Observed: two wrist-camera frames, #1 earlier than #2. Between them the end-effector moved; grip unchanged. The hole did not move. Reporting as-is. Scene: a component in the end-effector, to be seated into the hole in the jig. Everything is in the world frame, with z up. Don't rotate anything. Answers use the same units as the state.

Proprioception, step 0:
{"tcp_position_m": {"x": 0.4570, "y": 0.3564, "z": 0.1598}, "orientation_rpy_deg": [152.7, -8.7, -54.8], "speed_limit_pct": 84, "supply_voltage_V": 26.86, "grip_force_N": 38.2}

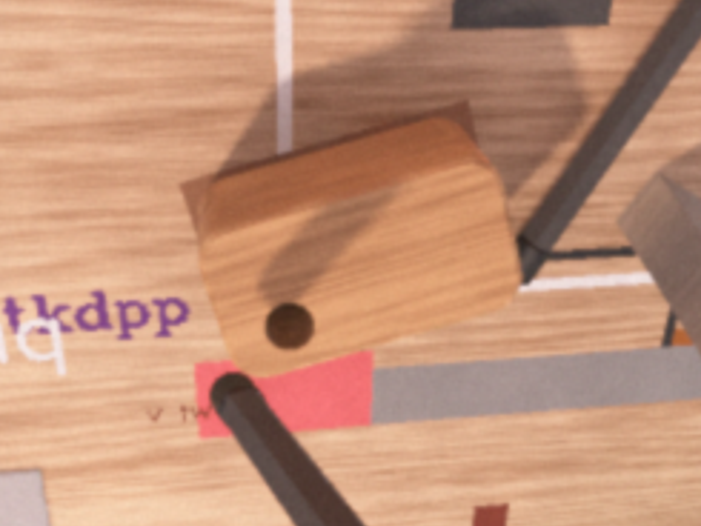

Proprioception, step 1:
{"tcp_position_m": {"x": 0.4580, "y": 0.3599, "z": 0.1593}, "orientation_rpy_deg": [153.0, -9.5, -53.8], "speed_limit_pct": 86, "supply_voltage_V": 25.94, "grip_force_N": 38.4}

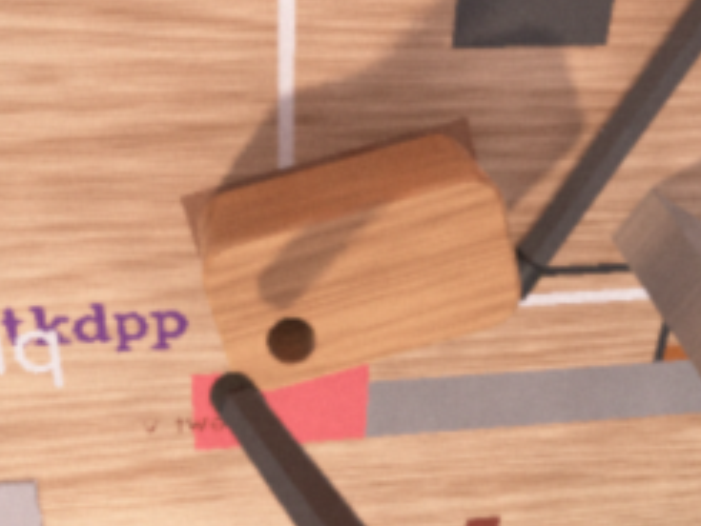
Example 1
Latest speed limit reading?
86%
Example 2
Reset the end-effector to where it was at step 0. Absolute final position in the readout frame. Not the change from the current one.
{"x": 0.4570, "y": 0.3564, "z": 0.1598}
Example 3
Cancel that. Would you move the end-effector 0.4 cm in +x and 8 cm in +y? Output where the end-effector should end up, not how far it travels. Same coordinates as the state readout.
{"x": 0.4620, "y": 0.4399, "z": 0.1593}
